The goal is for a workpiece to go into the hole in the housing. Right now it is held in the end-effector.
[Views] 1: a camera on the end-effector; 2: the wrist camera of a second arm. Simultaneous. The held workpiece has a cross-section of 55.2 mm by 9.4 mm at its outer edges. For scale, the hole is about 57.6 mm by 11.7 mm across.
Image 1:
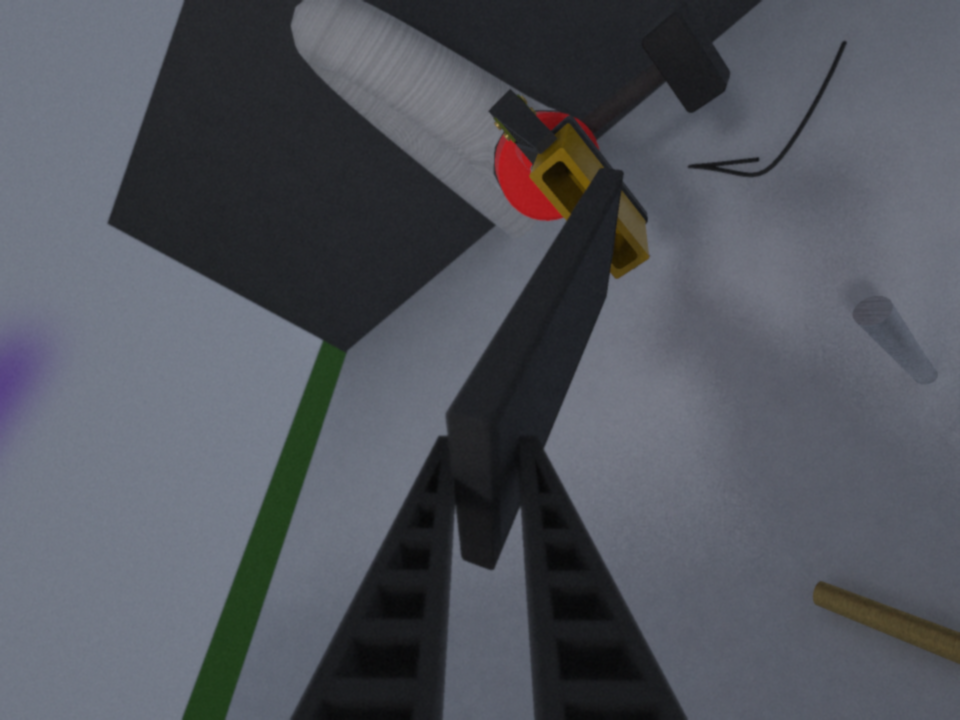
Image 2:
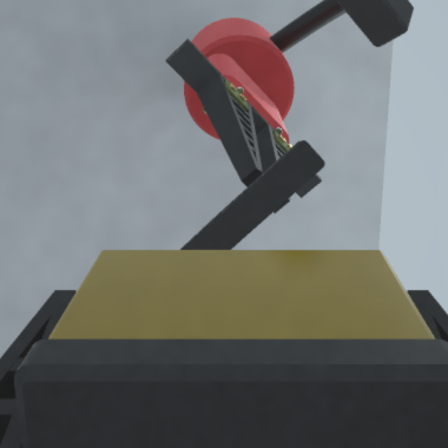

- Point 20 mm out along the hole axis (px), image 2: (241, 256)
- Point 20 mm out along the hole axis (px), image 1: (589, 235)
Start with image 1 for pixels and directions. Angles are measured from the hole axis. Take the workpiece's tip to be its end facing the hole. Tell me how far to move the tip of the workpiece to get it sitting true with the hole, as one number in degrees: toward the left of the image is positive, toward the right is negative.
11°
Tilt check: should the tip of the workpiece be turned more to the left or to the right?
left
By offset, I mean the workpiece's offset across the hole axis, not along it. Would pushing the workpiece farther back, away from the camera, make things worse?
No
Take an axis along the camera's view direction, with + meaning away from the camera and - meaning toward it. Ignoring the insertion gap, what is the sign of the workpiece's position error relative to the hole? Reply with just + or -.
-
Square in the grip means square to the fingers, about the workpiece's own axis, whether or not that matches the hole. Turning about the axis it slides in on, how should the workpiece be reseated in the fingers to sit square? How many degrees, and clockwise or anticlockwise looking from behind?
2 degrees clockwise
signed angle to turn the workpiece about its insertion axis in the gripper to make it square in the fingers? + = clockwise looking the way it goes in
+2°
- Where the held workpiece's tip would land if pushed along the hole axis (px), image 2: (239, 260)
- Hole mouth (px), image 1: (590, 217)
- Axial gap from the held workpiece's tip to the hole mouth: 31 mm
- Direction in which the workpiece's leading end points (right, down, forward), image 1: [0.39, -0.61, 0.69]
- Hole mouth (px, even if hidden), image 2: (241, 287)
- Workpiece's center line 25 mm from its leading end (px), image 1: (587, 268)
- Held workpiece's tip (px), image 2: (239, 219)
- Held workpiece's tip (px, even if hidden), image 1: (602, 238)
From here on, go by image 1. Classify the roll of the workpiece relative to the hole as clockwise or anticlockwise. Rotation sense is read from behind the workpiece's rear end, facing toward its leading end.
Clockwise
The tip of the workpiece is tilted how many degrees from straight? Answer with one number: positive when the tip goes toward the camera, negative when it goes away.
+3°
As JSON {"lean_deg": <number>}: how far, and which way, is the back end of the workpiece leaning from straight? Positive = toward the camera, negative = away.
{"lean_deg": -3}
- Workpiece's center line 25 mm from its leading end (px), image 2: (246, 209)
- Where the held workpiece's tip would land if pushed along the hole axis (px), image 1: (604, 209)
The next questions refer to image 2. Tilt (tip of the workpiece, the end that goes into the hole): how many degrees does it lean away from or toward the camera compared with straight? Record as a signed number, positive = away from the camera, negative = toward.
-11°
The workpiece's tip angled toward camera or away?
toward
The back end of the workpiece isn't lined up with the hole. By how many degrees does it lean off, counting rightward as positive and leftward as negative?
+5°
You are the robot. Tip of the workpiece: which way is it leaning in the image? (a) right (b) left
b
